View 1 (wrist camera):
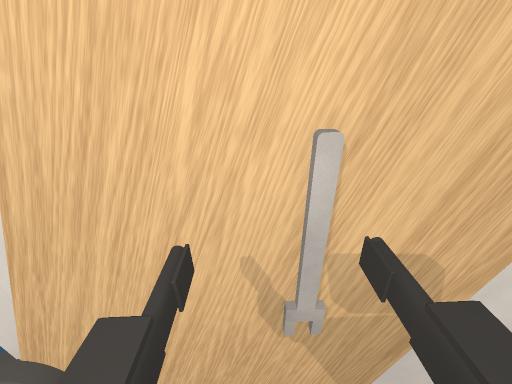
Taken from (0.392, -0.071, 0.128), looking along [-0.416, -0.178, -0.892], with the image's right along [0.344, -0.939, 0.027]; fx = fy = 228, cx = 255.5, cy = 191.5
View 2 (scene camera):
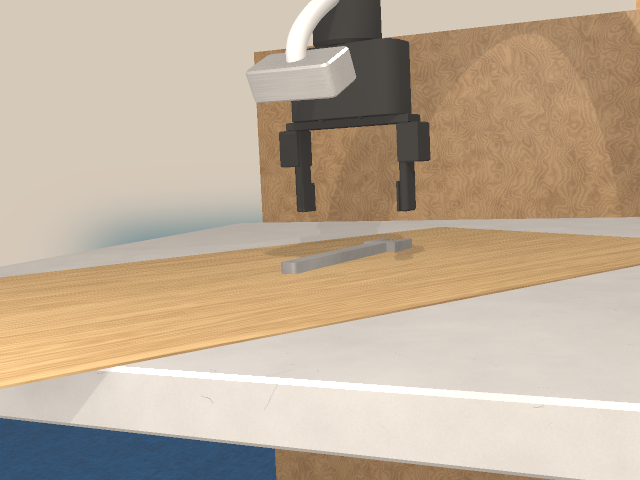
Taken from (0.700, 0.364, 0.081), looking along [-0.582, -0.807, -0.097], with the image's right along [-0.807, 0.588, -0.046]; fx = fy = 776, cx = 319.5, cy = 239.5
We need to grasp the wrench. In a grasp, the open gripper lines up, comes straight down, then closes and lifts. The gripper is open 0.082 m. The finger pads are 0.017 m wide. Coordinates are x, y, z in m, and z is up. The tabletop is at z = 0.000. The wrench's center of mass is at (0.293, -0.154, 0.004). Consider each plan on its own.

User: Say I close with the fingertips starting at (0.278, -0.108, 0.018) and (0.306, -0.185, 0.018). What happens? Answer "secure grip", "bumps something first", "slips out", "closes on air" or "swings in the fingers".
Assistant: closes on air

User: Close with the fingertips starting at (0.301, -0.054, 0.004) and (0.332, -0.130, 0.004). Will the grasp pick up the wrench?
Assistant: No

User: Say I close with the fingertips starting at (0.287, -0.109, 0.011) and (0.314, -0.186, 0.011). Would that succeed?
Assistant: No.

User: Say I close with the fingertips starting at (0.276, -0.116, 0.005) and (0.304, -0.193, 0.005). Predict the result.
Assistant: It's held firmly, and lifts cleanly.
